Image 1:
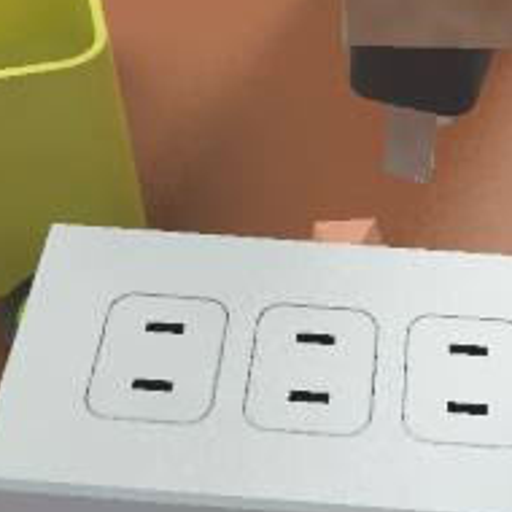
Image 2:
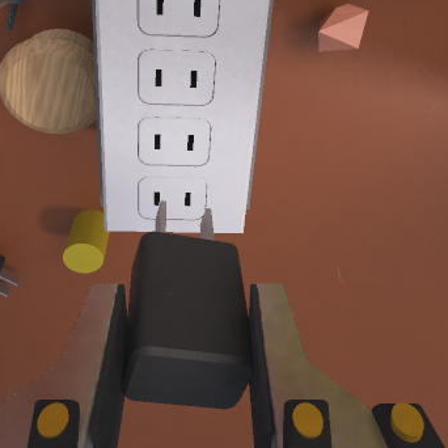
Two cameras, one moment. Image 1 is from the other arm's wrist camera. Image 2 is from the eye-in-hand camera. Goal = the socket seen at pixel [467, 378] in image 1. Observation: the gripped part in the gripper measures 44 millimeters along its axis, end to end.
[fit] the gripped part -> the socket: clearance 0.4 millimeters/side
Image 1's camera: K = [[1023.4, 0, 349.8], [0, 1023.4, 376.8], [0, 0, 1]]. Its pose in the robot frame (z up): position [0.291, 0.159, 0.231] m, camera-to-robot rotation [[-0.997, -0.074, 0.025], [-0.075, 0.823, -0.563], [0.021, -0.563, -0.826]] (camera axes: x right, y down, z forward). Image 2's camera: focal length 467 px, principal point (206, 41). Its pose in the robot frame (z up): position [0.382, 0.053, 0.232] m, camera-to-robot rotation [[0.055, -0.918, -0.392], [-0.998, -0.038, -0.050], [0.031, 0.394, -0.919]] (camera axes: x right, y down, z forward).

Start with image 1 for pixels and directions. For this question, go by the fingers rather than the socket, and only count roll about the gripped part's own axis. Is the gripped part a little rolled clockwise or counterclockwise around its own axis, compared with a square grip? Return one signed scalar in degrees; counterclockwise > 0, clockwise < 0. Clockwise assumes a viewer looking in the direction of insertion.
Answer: -16
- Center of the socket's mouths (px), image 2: (174, 142)
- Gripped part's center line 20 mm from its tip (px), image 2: (185, 274)
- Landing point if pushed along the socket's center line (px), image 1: (397, 355)

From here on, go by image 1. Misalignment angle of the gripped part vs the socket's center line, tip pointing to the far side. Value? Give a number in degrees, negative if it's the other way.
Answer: -2

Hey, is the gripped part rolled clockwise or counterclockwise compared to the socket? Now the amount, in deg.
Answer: 13 degrees clockwise

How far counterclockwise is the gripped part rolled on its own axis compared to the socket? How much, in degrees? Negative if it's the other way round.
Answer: -13
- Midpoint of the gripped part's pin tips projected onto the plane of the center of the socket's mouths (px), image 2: (185, 114)
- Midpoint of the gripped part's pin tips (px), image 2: (183, 212)
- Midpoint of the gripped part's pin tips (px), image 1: (418, 146)
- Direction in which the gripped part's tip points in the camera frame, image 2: [-0.07, -0.41, 0.91]

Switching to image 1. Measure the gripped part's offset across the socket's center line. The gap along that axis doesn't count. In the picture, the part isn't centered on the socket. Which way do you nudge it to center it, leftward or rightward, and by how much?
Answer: Rightward, 13 mm

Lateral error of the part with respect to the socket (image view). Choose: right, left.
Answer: Left
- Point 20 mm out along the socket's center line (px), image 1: (481, 309)
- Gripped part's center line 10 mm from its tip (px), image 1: (425, 87)

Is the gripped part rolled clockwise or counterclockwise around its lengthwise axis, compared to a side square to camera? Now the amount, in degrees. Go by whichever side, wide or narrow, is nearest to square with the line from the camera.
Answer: 10 degrees clockwise

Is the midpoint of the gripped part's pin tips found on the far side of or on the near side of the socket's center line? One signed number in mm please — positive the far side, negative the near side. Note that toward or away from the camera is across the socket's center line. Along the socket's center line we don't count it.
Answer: 3

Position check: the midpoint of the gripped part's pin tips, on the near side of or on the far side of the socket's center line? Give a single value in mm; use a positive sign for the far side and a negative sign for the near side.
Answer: 3
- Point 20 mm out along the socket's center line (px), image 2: (172, 176)

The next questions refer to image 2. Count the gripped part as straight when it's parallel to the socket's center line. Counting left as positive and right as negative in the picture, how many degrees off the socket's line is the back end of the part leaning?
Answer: -2°

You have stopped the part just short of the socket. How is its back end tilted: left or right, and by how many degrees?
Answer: Right, 2°

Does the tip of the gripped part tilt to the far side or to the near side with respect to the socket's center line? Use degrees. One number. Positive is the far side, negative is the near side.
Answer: -1
